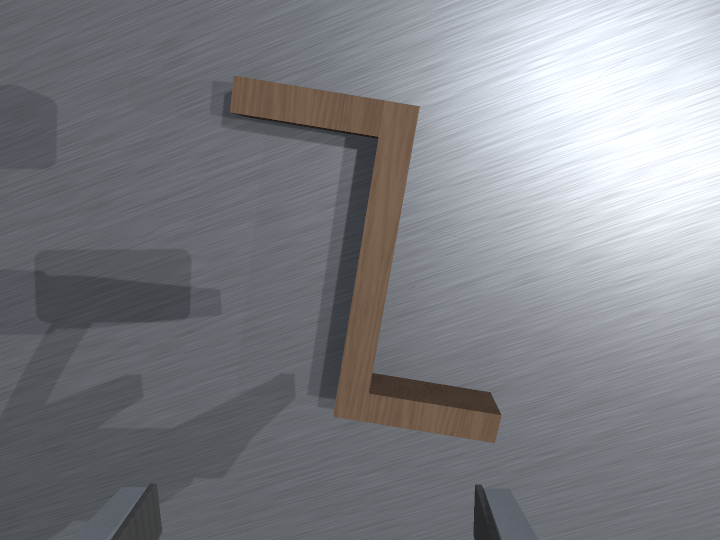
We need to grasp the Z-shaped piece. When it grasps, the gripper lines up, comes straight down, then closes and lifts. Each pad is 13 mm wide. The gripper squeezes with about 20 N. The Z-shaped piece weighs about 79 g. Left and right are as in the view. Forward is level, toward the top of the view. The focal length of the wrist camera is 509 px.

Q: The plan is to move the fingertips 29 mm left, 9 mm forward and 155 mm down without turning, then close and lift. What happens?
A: A finger hits the Z-shaped piece on the way in.

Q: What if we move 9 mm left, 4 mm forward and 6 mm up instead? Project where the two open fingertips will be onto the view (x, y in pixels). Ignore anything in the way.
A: (106, 509) and (436, 511)

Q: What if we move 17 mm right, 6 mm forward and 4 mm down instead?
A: (238, 475) and (547, 476)

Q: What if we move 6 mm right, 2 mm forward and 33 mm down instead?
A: (226, 427) and (473, 427)

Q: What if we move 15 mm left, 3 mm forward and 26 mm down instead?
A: (144, 433) and (401, 433)
